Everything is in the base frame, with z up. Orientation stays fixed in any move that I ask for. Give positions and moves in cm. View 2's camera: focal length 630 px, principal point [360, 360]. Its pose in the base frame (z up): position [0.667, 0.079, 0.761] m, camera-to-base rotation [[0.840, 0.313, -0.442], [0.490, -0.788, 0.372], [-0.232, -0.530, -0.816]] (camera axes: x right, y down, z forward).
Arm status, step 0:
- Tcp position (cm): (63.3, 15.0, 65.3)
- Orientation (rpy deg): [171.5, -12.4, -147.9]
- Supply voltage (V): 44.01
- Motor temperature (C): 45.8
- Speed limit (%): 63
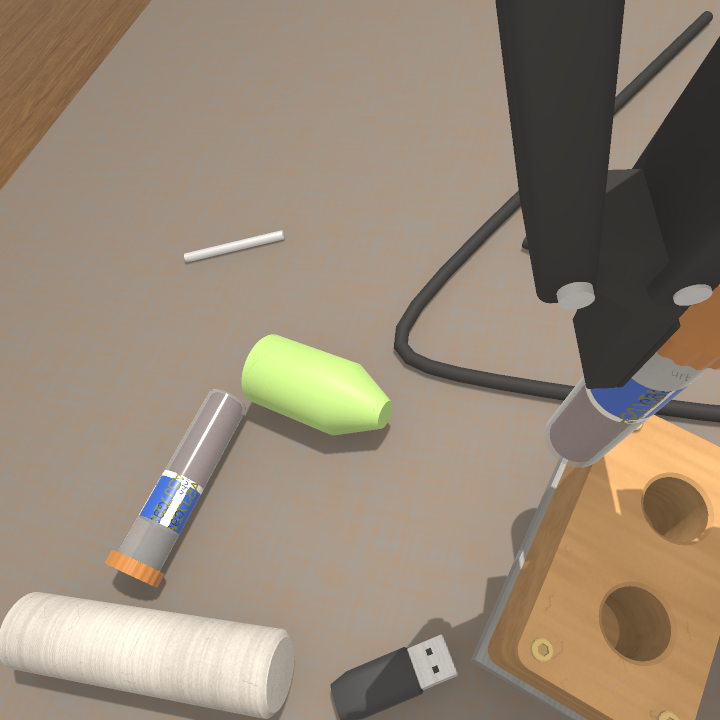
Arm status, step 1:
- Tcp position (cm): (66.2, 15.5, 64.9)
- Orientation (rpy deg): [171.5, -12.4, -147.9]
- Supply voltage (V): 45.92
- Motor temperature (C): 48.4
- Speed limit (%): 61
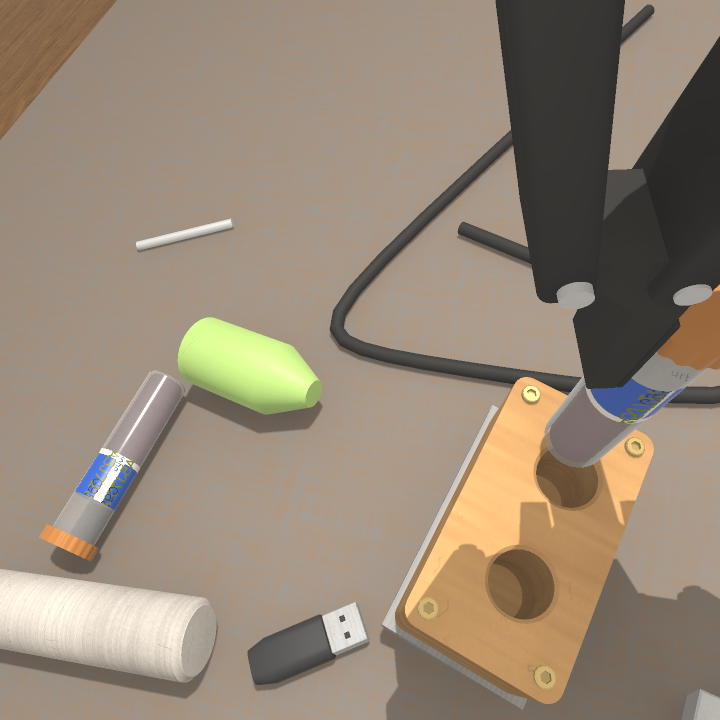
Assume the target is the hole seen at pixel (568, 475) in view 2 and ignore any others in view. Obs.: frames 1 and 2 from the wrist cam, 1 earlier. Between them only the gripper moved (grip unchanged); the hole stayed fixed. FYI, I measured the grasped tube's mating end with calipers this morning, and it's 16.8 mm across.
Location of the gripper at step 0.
(63.3, 15.0, 65.3)
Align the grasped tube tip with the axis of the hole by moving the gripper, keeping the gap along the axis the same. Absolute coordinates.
(66.6, 14.7, 64.8)
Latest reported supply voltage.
45.92 V
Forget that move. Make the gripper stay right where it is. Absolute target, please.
(66.2, 15.5, 64.9)
